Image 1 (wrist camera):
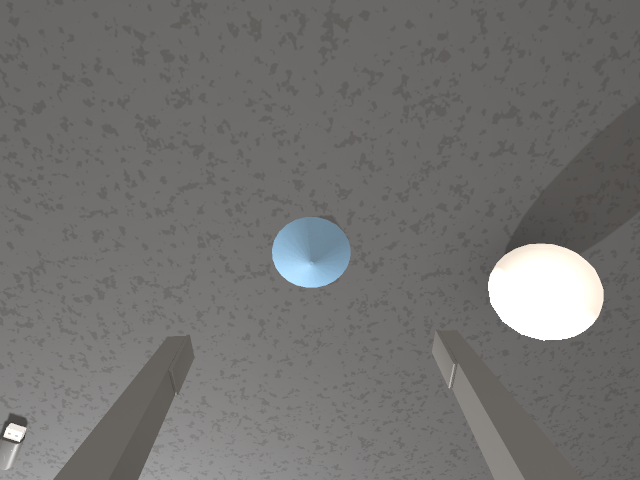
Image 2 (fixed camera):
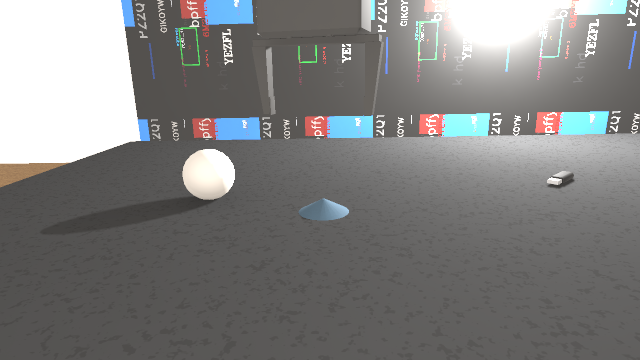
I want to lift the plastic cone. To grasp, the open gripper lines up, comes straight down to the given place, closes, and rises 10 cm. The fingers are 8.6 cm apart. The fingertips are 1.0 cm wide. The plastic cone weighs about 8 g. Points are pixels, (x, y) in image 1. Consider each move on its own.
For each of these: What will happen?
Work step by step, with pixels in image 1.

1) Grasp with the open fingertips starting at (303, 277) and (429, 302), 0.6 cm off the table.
Way in: a finger hits the plastic cone at (304, 272).
Answer: A finger hits the plastic cone on the way in.

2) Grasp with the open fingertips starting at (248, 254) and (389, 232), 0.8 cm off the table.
Way in: clear.
The fingers overlap it by 0.4 cm from their tips.
They meet a corner or a slope.
That's too steep for friction to hold.
Answer: It slips out as the fingers close.
